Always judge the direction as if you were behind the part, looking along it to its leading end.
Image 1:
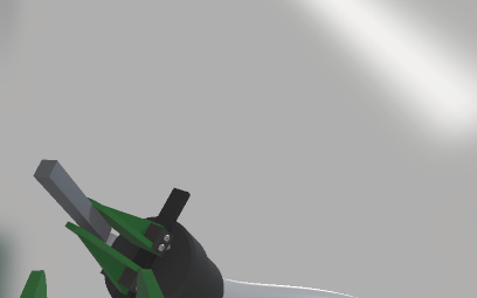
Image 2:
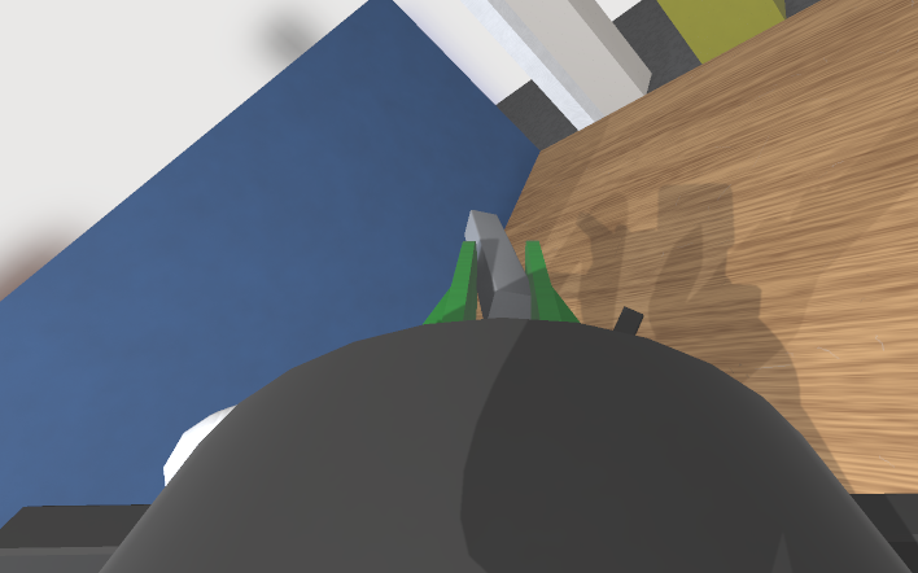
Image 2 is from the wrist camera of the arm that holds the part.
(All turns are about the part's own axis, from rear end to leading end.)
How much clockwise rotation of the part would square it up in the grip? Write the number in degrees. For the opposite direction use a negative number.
-15
